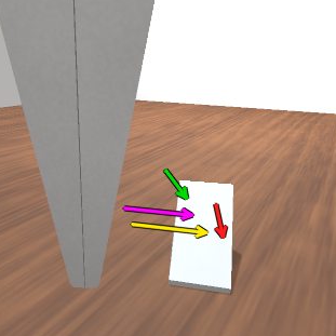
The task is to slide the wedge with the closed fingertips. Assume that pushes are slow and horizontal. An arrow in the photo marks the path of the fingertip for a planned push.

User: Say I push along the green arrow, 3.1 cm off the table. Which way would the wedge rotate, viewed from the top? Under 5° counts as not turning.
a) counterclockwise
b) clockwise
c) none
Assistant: a
